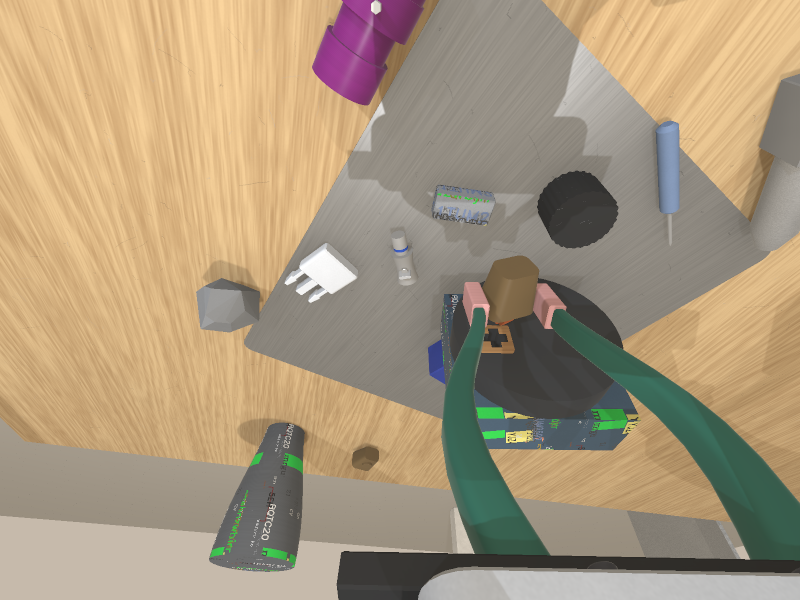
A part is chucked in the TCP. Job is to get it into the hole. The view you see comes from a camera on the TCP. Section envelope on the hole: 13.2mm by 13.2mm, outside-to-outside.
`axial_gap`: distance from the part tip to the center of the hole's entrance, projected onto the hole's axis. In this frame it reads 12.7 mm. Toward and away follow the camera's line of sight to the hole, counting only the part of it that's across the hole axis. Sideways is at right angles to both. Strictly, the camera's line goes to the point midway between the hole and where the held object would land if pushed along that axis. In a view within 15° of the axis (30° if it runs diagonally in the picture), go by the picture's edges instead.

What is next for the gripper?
Twist the part 20° clockwise, as seen from its rear end. Then guide it straight in.

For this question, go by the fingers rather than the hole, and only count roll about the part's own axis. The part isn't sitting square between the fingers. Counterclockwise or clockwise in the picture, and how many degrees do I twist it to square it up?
Clockwise, 20°

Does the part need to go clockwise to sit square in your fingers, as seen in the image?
Yes

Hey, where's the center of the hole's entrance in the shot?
[494, 337]

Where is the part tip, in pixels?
[499, 321]

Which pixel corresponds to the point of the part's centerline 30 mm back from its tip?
[512, 277]

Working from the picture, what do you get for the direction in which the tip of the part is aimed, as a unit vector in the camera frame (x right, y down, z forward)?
[-0.01, 0.72, 0.69]

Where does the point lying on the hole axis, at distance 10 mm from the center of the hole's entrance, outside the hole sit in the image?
[498, 325]

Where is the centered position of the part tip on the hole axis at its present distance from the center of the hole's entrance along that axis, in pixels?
[499, 321]

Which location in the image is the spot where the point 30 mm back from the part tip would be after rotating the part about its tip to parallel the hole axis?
[512, 277]

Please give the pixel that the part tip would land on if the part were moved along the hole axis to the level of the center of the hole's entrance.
[494, 337]
